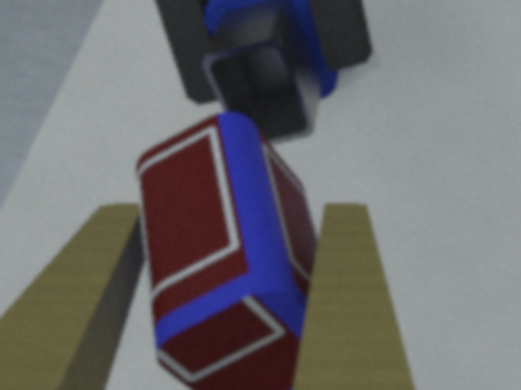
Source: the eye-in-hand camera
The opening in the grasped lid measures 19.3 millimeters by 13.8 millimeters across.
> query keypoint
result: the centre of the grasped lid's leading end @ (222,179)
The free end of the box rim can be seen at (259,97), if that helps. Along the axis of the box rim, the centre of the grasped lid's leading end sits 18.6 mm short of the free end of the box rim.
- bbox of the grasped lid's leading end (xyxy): [122, 100, 313, 249]
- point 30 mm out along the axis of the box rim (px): (229,208)
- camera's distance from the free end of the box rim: 17.0 cm
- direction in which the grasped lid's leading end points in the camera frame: [-0.28, -0.64, 0.71]
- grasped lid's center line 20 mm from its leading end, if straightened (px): (197,267)
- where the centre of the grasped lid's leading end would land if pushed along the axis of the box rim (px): (242,113)

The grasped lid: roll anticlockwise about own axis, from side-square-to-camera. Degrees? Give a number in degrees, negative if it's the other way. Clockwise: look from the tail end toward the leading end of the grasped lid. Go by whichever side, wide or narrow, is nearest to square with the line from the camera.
23

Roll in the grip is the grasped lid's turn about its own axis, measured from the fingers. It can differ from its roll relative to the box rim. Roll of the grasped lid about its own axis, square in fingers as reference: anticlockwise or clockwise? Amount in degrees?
anticlockwise, 23°

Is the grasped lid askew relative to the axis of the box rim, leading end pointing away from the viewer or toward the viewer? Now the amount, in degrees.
toward, 4°

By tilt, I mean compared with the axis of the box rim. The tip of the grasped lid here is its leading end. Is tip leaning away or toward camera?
toward

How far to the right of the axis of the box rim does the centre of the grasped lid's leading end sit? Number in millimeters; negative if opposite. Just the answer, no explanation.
-2

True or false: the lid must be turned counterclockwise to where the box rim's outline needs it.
False

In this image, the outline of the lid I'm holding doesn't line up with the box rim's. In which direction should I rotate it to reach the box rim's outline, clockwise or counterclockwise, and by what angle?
Clockwise, 9°.

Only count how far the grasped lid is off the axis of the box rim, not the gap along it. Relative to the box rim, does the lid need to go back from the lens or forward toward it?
Forward toward the lens, 4 mm.

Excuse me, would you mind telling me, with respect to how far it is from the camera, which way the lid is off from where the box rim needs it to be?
Too far from the camera

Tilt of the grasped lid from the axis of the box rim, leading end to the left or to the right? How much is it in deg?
left, 18°

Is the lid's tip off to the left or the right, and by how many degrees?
The left, 18°
